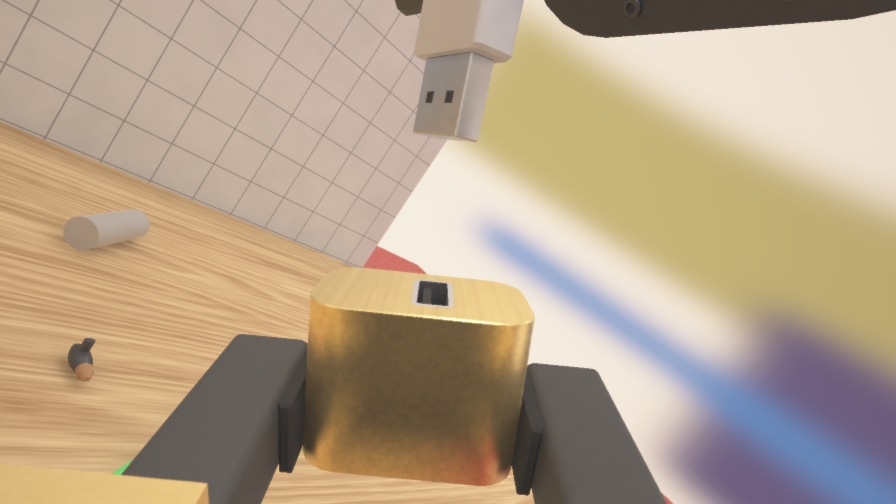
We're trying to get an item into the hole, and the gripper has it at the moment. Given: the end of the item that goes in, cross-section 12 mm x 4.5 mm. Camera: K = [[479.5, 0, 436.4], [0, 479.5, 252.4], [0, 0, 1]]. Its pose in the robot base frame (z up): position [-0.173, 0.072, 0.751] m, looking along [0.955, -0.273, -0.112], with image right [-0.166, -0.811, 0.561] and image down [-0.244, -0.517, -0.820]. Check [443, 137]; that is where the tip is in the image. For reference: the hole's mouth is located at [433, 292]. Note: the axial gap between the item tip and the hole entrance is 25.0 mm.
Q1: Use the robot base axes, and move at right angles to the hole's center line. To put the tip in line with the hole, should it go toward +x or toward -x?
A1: -x

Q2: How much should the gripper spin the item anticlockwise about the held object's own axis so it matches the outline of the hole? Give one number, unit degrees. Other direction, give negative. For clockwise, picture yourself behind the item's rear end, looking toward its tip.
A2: -34

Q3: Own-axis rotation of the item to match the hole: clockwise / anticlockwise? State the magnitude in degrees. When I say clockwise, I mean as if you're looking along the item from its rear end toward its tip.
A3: 34° clockwise

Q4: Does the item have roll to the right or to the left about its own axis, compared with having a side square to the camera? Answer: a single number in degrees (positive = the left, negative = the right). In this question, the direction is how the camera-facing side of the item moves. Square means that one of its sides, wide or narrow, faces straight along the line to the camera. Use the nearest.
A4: -35

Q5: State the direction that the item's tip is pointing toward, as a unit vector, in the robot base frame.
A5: [-0.05, -0.39, -0.92]

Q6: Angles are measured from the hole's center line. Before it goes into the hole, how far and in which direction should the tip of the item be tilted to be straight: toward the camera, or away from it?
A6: 3° away from the camera

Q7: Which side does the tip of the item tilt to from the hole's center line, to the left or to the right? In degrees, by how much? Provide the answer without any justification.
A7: 5° left

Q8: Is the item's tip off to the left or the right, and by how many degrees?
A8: The left, 5°

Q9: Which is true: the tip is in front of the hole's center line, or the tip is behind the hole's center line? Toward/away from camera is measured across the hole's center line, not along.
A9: Behind

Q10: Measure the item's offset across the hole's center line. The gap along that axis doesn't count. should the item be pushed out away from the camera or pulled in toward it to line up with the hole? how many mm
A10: pulled in toward the camera, 1.7 mm

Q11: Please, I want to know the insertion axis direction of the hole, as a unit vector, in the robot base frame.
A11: [-0.01, -0.48, -0.88]
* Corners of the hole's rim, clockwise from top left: [419, 280], [447, 283], [448, 306], [416, 303]
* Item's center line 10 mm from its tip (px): [456, 72]
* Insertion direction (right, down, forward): [-0.10, 0.97, 0.22]
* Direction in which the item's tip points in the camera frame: [-0.20, 0.97, 0.16]
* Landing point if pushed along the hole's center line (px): [427, 289]
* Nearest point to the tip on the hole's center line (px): [449, 138]
